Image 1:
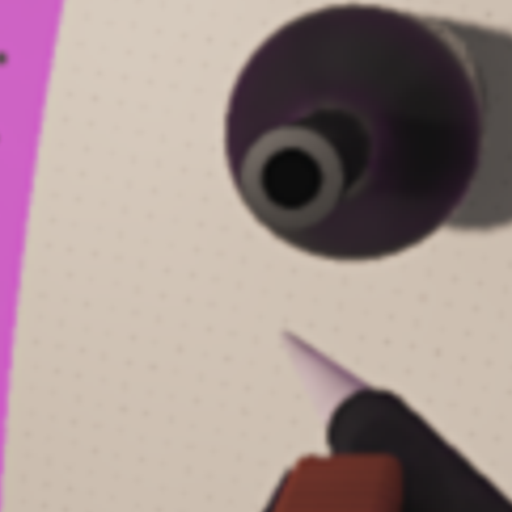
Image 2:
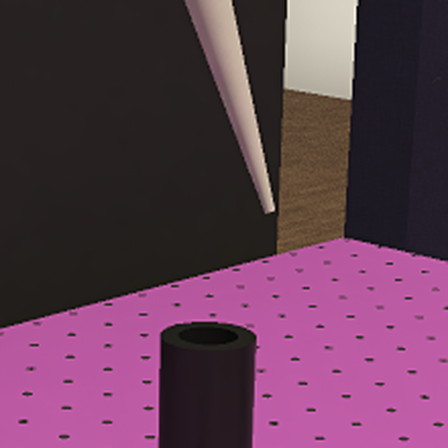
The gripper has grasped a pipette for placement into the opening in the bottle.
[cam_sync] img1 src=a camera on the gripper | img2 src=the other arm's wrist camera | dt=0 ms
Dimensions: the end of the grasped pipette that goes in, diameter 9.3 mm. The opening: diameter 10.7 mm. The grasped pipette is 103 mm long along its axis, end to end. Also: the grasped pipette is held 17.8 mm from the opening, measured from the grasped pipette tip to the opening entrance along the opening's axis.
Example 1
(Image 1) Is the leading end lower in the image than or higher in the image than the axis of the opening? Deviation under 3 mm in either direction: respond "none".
lower
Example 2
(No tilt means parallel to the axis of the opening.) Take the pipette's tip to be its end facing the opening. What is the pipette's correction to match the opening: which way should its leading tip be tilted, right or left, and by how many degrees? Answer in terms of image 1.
Right, 22 degrees
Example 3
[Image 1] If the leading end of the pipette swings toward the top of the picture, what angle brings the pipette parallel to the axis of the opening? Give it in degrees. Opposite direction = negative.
-1
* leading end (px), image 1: [284, 335]
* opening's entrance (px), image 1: [291, 178]
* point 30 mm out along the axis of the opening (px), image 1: [256, 204]
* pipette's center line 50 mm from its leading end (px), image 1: [374, 435]
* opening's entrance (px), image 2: [208, 335]
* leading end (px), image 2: [270, 211]
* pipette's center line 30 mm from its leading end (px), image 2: [223, 49]
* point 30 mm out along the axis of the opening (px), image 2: [212, 165]
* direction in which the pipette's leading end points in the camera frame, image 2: [0.29, 0.94, 0.18]
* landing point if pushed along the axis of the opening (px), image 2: [266, 305]
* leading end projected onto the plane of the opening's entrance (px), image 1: [302, 309]
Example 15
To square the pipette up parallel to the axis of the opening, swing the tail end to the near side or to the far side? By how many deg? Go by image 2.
near side, 12°
